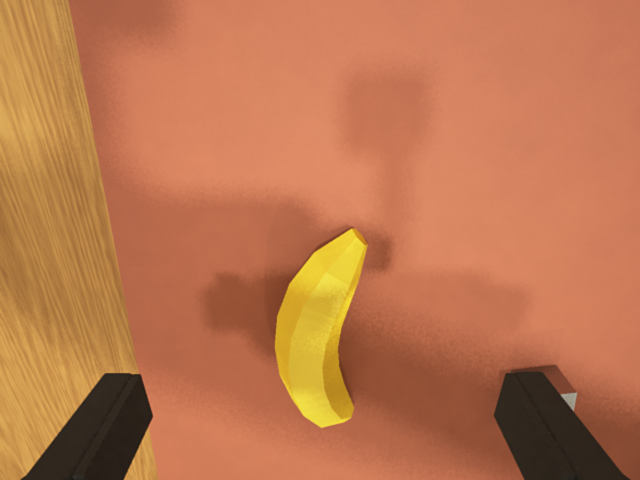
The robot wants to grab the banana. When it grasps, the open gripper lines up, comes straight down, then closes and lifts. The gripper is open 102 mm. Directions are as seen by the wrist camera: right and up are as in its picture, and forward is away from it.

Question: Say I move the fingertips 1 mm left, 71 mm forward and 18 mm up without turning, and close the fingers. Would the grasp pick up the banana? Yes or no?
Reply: Yes

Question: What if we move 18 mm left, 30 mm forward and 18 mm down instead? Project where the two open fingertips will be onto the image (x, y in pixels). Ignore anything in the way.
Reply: (137, 409) and (412, 408)

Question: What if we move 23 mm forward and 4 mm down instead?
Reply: (178, 380) and (467, 379)

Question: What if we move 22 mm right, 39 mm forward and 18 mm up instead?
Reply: (249, 310) and (508, 308)

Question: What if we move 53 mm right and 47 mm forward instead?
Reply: (325, 348) and (571, 347)

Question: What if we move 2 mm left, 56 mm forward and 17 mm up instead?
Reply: (202, 304) and (433, 303)

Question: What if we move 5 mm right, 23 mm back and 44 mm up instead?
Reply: (123, 247) and (568, 245)

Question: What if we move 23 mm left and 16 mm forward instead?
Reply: (102, 374) and (406, 373)

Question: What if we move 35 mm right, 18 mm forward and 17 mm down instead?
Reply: (274, 423) and (576, 422)
